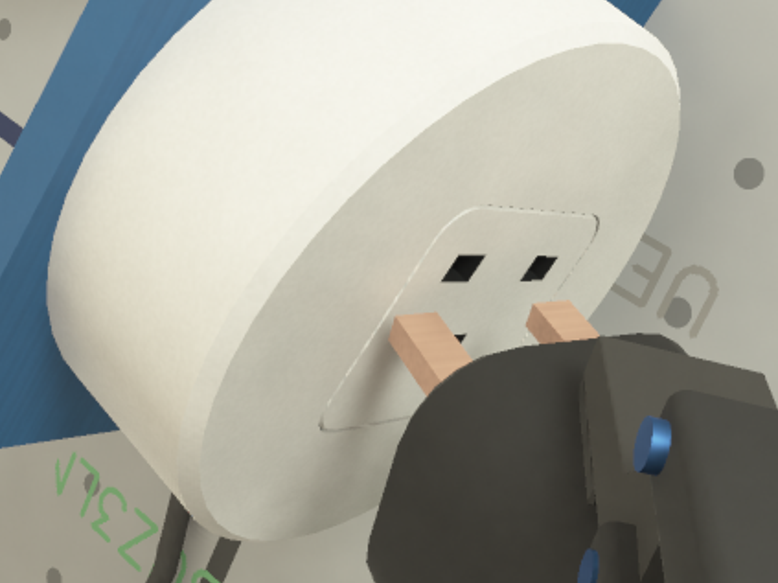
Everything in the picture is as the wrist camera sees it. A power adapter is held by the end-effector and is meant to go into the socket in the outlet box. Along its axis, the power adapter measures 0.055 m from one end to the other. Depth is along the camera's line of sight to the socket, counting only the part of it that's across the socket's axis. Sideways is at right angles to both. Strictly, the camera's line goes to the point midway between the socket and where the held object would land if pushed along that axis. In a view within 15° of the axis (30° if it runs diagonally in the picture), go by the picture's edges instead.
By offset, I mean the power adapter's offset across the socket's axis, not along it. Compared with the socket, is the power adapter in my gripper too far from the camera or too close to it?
It's too close to the camera.
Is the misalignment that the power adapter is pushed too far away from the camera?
No
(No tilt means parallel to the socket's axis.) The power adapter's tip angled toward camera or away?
away
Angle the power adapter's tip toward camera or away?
toward
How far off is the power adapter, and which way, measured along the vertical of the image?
6.0 mm toward the bottom
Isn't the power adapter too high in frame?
No
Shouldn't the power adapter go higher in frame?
Yes
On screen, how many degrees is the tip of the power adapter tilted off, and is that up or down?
7°, up
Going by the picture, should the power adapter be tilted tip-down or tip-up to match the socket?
tip-down
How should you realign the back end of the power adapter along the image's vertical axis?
Tilt it up
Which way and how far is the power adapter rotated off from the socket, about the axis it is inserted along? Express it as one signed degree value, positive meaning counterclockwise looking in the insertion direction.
+19°
